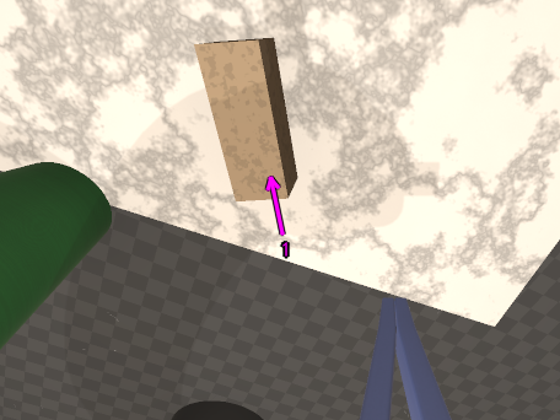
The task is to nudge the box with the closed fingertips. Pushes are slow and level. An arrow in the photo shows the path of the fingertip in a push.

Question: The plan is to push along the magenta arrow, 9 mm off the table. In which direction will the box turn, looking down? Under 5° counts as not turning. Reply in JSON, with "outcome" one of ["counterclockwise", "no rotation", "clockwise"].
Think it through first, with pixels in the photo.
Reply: The push goes from (282, 233) to (270, 178).
In the photo, it goes mostly up.
The center of mass is at (254, 121).
The push's line passes through the center of mass.
Pushing up, through the center of mass, slides it with almost no turn.
Answer: {"outcome": "no rotation"}
